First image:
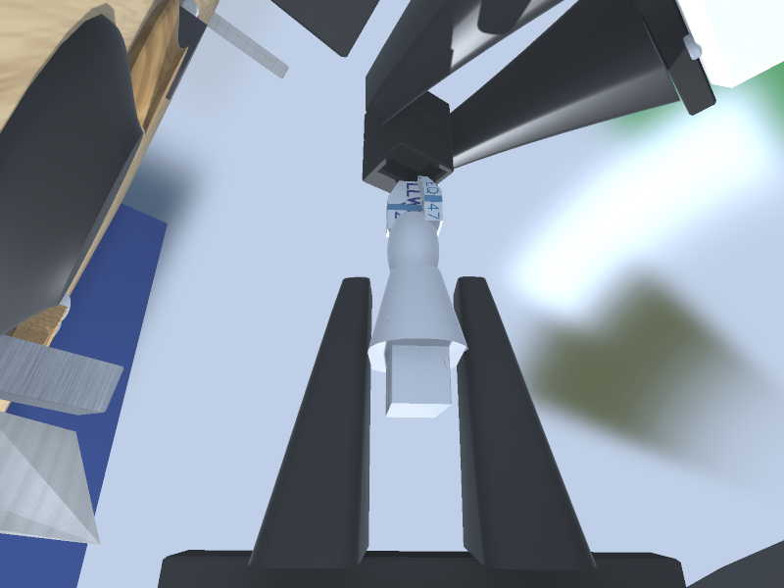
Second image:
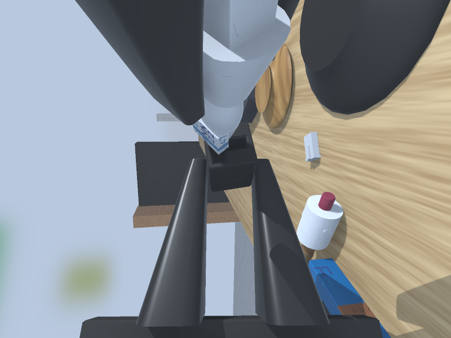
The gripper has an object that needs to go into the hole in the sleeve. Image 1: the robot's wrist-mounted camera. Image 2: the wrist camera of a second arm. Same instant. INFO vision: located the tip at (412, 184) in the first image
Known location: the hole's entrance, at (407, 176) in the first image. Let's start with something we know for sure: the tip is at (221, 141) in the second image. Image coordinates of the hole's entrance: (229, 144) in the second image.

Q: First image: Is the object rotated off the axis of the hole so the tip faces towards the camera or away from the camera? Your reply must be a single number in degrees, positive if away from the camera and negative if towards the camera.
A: -1

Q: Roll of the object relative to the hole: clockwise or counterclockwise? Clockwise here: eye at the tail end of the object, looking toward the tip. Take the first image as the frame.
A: Counterclockwise

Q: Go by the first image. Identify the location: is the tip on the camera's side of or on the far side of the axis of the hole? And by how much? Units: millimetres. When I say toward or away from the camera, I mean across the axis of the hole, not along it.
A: 3 mm to the far side

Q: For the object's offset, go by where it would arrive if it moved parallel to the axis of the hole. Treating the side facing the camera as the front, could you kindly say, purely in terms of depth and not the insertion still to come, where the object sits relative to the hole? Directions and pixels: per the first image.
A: Behind it

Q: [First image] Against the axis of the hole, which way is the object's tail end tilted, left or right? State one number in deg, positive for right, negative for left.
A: 0
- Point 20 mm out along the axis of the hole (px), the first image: (408, 242)
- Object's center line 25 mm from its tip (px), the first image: (413, 268)
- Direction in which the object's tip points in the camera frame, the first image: [0.01, -0.93, 0.38]
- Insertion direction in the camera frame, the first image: [0.00, -0.92, 0.40]
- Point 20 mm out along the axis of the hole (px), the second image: (230, 108)
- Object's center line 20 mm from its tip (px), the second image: (219, 103)
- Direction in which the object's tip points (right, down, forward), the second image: [0.01, 0.46, 0.89]
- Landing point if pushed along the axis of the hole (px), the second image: (221, 141)
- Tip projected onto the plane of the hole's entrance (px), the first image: (412, 183)
